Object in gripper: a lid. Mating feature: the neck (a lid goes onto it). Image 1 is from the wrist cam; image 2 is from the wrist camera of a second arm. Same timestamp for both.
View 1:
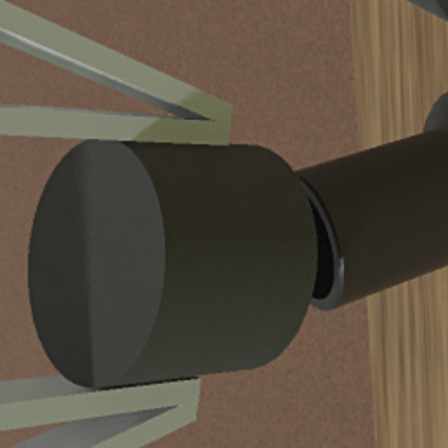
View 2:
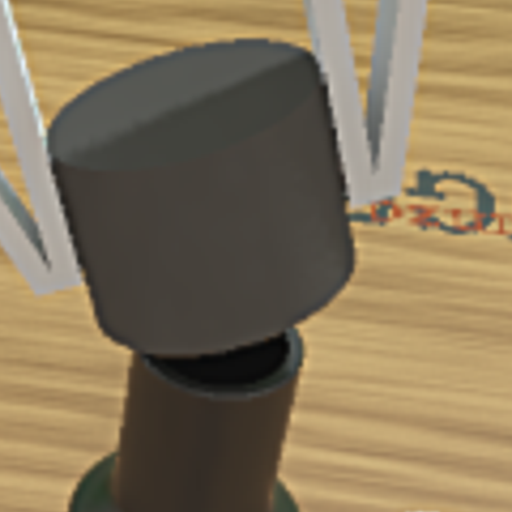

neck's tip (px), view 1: (304, 242)
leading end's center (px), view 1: (246, 255)
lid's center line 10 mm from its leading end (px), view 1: (139, 259)
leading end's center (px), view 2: (224, 286)
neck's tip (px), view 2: (219, 340)
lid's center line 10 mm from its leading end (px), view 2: (193, 156)
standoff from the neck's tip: 5.1 mm
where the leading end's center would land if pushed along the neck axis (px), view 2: (213, 343)
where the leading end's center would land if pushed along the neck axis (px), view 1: (301, 237)
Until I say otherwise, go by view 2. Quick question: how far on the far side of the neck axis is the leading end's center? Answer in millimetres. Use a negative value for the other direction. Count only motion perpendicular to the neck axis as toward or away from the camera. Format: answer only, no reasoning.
-0.5
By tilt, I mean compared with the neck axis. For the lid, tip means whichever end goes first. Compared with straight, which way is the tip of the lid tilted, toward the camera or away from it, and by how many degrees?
Toward the camera, 8°
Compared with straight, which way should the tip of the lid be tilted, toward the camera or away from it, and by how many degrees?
Away from the camera, 8°
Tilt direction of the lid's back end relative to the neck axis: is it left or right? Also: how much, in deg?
21° left
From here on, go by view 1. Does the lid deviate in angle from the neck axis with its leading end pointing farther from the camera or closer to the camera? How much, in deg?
18° farther
